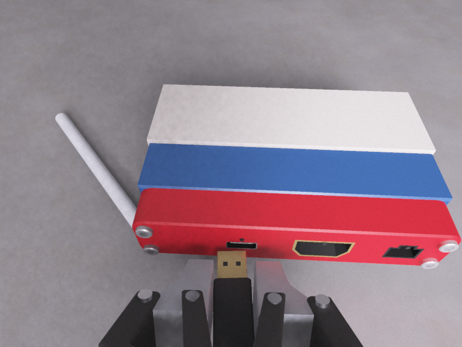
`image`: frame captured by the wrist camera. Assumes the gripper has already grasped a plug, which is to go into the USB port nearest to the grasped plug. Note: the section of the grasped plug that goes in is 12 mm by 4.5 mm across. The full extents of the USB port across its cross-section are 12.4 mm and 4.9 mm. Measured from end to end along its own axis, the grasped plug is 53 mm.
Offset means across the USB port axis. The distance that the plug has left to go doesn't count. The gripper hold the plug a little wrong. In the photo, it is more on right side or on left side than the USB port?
Left side
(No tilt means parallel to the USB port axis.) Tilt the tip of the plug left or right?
Right
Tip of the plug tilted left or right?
Left
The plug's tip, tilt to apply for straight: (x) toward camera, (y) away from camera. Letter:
y
